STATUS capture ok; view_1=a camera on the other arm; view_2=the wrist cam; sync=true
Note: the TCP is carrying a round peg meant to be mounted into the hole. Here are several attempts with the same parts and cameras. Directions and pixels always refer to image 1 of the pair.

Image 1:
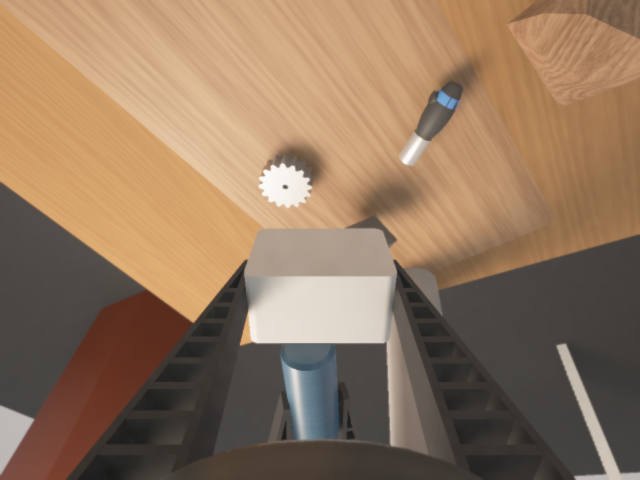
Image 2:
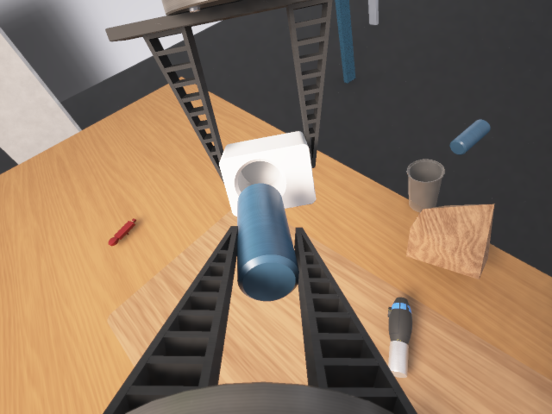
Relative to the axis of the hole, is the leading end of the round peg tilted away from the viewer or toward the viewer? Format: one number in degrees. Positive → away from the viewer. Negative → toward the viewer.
-5
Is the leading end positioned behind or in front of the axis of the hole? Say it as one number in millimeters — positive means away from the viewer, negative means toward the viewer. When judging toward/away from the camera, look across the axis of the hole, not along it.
2.0
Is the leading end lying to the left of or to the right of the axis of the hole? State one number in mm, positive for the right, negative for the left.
-0.4
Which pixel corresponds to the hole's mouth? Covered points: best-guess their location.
(307, 311)
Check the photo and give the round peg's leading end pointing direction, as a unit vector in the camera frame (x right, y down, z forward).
[-0.06, -0.85, -0.52]
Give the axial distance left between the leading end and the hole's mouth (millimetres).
19.8 mm

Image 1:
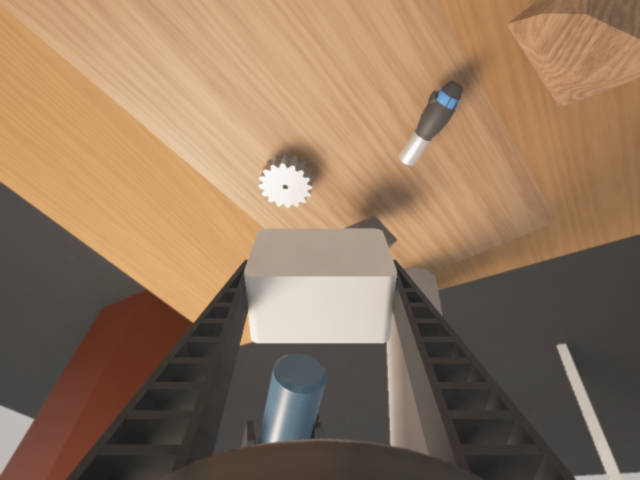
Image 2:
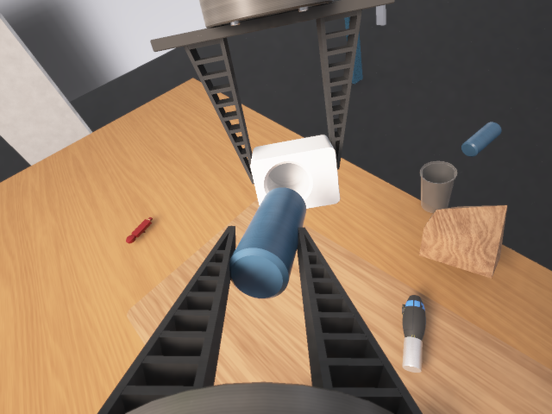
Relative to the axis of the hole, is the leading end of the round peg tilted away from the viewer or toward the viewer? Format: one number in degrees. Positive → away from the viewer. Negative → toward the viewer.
2
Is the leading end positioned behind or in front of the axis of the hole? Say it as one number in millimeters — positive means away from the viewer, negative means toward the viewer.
-0.7
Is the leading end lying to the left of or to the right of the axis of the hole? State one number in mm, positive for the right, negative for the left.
-3.5
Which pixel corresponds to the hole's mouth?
(307, 311)
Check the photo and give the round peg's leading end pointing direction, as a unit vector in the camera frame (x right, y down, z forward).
[0.20, -0.90, -0.39]
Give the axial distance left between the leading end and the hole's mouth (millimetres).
30.9 mm

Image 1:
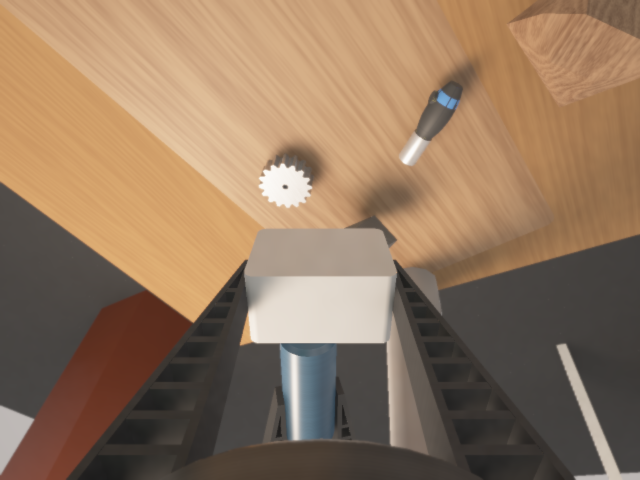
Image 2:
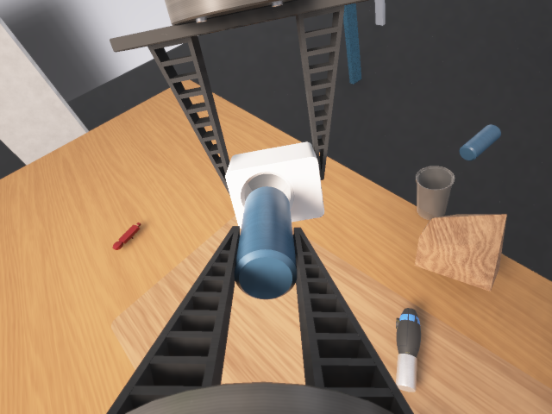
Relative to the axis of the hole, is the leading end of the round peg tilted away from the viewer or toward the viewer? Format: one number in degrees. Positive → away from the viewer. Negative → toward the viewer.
0
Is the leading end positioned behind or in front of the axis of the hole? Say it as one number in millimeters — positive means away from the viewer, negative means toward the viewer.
0.0
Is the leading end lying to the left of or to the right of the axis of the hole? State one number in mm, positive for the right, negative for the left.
0.0
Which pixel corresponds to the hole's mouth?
(307, 311)
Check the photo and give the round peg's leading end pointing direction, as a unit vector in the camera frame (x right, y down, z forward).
[0.00, -0.90, -0.44]
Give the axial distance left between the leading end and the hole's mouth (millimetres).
10.9 mm
